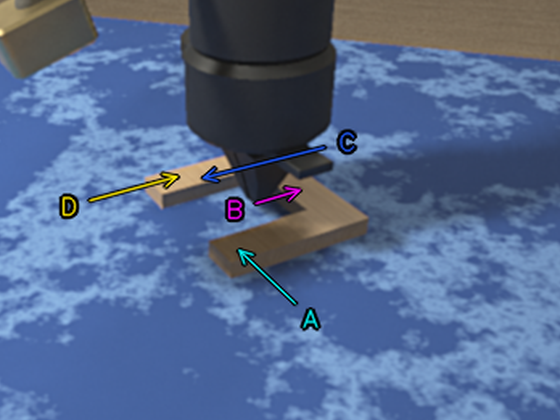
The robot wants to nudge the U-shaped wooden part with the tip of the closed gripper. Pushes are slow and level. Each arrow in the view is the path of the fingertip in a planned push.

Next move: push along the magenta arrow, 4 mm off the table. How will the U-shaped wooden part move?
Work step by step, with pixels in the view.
The push goes from (255, 203) to (299, 190).
In the view, it goes mostly right.
The center of mass is at (261, 200).
The push's line passes through the center of mass.
Pushing right, through the center of mass, slides it with almost no turn.
Answer: It slides along with almost no turn.
